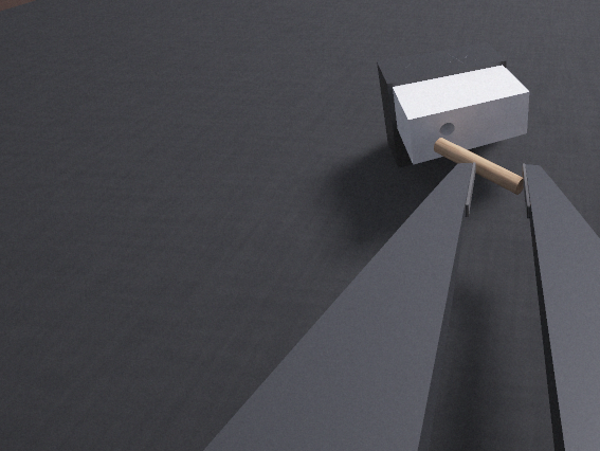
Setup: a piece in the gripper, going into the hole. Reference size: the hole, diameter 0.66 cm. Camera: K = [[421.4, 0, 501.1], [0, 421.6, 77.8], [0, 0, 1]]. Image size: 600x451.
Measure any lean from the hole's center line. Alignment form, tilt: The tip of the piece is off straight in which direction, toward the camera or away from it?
The tip is off straight by 11° toward the camera.

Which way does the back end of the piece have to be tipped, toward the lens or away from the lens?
Toward the lens

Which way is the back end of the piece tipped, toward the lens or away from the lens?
Away from the lens

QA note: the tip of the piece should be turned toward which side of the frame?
Right

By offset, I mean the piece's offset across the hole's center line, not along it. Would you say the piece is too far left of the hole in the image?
Yes

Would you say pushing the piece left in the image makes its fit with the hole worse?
Yes

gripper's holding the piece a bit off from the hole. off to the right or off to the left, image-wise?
to the left
